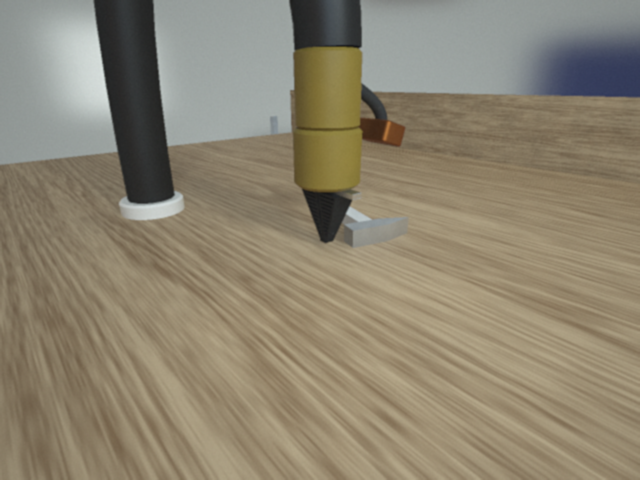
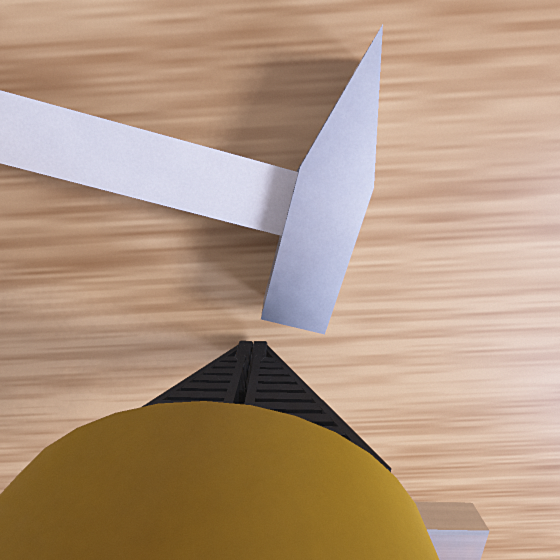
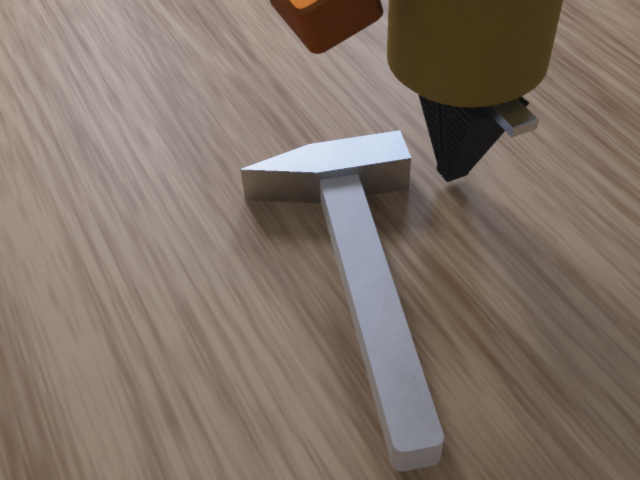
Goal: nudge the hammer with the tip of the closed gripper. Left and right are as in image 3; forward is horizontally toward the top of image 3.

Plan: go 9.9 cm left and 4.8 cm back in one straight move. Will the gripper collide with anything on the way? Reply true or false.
true
